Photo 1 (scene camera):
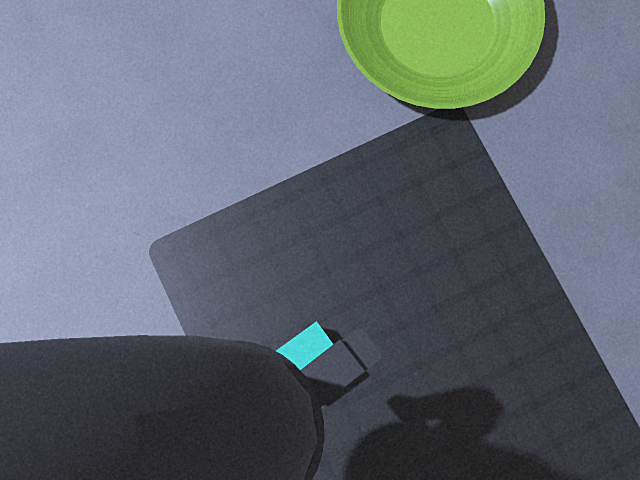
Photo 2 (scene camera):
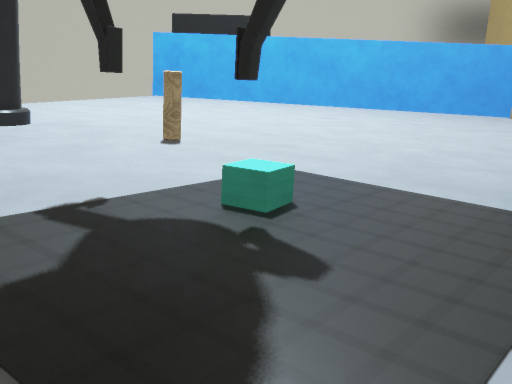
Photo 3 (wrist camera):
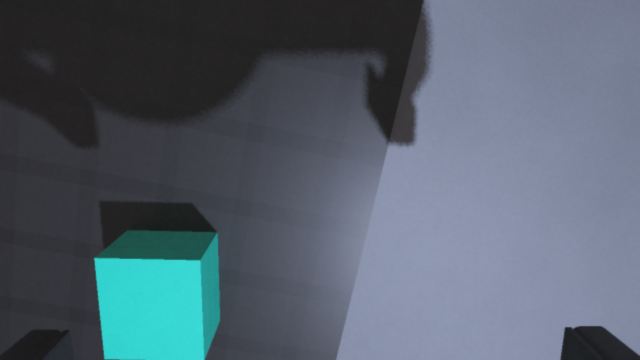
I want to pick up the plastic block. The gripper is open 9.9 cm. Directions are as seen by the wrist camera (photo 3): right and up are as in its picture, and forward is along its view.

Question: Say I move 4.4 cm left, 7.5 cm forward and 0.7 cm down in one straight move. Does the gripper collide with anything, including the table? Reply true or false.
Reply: false
